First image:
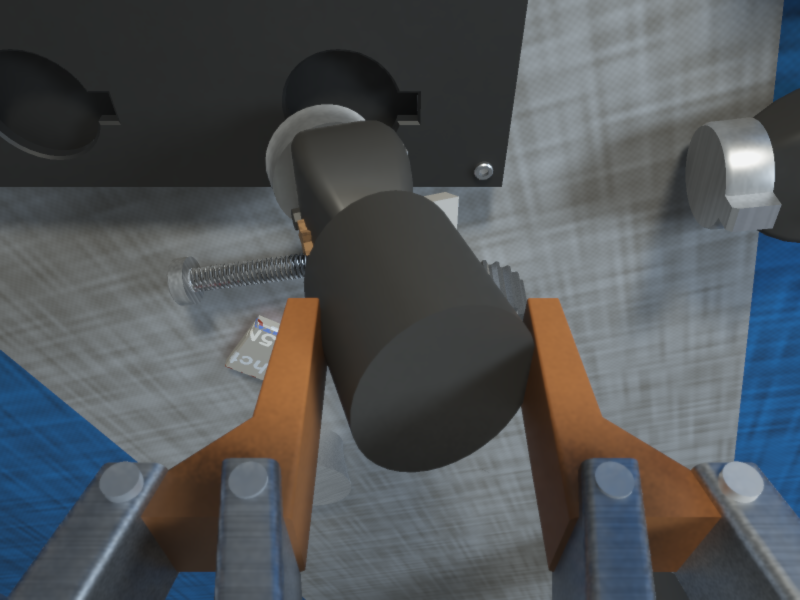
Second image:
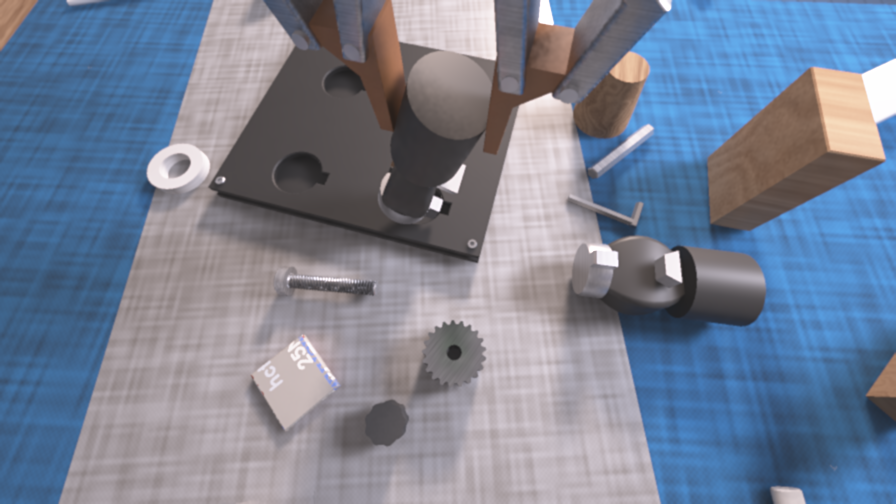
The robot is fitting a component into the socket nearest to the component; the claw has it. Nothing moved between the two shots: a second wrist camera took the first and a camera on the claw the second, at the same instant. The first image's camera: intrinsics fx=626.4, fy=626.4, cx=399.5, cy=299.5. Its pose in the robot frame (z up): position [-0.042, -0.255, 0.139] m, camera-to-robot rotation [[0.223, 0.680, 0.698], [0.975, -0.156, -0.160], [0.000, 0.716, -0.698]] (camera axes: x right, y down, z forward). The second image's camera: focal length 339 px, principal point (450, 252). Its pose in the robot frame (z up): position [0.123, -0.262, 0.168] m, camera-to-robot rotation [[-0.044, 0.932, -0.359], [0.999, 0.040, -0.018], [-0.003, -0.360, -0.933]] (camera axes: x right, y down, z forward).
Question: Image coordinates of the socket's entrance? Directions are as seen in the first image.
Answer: (342, 108)
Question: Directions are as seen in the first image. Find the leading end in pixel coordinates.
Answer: (321, 157)
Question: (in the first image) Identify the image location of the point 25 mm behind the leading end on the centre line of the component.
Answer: (350, 212)
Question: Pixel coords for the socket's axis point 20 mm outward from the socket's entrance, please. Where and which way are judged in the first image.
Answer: (336, 154)
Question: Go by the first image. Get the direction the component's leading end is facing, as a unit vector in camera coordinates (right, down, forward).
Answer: [-0.33, -0.63, 0.71]
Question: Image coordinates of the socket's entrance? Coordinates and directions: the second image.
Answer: (418, 201)
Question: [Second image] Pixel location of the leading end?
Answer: (403, 201)
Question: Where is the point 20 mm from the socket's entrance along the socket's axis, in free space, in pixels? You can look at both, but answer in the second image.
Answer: (414, 181)
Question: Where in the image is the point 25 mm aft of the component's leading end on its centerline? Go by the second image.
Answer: (414, 176)
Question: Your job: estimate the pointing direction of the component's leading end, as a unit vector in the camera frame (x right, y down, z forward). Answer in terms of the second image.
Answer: [-0.33, 0.32, 0.89]
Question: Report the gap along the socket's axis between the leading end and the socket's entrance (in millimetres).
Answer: 10.1
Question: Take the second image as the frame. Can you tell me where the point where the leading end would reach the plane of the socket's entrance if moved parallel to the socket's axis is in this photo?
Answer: (406, 210)
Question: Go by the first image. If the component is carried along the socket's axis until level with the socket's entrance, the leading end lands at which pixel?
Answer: (325, 134)
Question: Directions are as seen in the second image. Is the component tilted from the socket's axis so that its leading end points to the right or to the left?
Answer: left
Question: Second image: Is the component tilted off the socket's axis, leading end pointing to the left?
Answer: yes
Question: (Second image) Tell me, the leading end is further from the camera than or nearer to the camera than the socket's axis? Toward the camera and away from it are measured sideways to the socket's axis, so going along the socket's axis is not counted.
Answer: nearer
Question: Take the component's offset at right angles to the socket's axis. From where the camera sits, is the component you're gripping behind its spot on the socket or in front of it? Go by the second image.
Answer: In front
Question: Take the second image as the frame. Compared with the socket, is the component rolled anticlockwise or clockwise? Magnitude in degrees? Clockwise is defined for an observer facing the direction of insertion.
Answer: 0°
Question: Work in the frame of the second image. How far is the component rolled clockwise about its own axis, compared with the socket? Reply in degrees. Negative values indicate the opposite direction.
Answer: 0
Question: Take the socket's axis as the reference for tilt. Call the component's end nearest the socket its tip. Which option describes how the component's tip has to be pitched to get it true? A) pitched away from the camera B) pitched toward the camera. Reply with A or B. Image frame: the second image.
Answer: B
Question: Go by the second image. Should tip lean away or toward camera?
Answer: toward
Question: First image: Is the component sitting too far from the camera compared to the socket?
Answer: Yes
